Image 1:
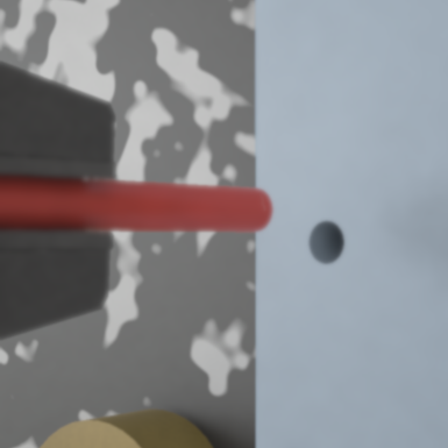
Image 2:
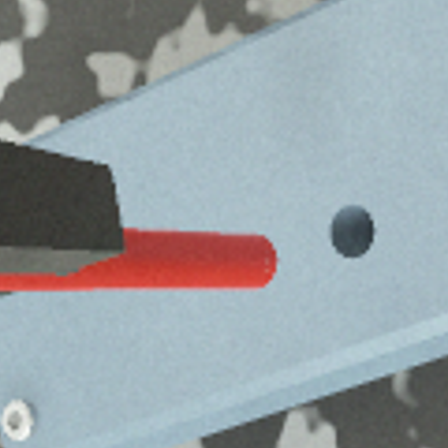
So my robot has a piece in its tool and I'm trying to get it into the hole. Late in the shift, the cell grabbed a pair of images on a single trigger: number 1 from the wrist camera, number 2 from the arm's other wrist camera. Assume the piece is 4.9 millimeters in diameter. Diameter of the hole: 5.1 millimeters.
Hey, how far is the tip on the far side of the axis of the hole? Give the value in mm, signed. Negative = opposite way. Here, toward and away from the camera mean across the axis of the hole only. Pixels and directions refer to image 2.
2.8
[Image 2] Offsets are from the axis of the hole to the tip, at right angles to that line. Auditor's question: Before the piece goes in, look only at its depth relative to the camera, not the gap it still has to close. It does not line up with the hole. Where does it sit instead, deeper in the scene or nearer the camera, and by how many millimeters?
Deeper in the scene, 2.8 mm
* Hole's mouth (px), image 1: [326, 242]
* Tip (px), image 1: [255, 209]
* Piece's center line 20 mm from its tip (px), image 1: [111, 205]
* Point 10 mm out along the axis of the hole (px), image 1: [269, 242]
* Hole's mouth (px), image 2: [352, 231]
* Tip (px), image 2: [255, 261]
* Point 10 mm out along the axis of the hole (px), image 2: [281, 227]
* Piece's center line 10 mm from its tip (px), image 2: [173, 260]
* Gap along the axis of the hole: 10.0 mm
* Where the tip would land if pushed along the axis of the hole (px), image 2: [327, 262]
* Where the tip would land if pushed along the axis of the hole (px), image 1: [312, 212]
